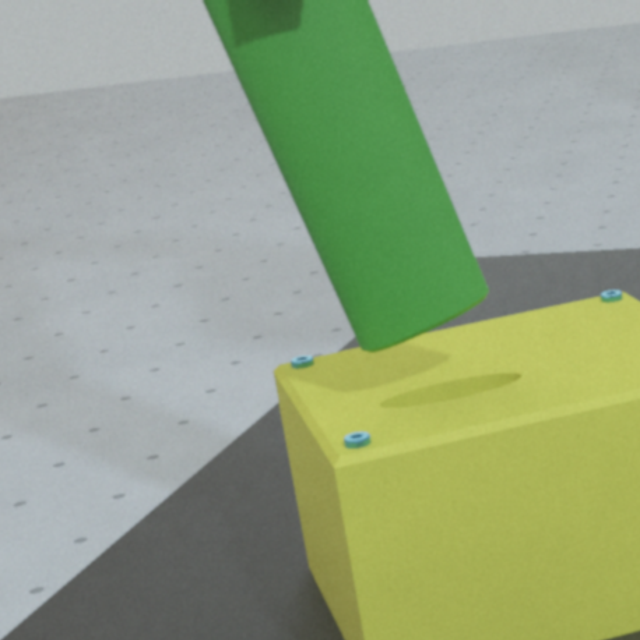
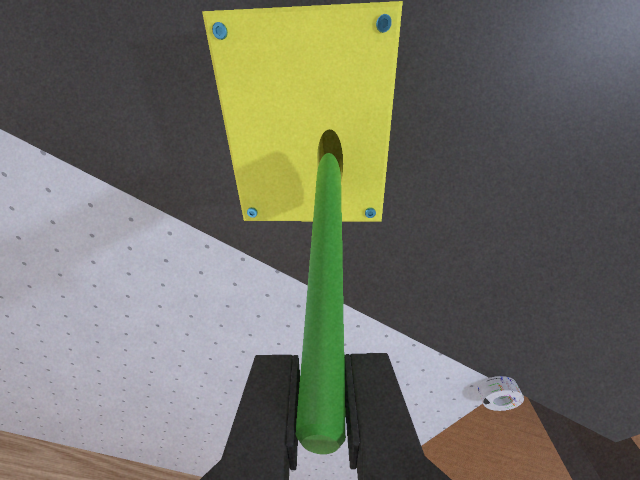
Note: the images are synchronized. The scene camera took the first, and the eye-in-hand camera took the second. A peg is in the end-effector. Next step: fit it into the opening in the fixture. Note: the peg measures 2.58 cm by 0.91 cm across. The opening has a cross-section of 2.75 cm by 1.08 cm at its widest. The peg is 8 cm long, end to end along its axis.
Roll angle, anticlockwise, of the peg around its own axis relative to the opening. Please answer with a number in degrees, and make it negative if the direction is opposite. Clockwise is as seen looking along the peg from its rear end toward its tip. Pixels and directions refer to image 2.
-1
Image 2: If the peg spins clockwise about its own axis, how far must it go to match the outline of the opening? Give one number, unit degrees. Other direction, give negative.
-1
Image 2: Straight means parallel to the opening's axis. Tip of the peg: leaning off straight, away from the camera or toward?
Toward
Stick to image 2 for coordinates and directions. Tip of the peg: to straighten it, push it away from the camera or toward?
Away
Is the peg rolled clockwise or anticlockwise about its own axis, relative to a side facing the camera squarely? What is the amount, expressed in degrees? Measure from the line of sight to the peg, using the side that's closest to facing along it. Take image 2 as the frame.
anticlockwise, 2°
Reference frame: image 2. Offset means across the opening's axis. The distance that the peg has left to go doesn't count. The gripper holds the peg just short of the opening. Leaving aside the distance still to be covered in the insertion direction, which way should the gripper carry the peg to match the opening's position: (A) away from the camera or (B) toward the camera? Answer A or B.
B
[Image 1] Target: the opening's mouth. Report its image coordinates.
(451, 390)
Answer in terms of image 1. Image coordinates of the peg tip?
(427, 325)
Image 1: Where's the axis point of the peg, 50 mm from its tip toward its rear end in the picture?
(317, 71)
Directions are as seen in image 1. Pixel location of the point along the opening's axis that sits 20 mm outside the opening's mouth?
(435, 286)
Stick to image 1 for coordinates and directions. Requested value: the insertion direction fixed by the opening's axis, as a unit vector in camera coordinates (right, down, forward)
[0.13, 0.94, 0.31]
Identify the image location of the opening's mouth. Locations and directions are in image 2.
(330, 164)
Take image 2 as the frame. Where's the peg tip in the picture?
(328, 182)
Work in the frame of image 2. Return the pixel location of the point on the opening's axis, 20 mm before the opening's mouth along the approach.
(327, 182)
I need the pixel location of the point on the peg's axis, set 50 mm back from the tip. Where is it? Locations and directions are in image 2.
(325, 300)
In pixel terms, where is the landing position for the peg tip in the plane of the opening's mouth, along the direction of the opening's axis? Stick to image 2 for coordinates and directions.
(330, 170)
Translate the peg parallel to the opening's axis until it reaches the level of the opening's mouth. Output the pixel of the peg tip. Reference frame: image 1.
(438, 393)
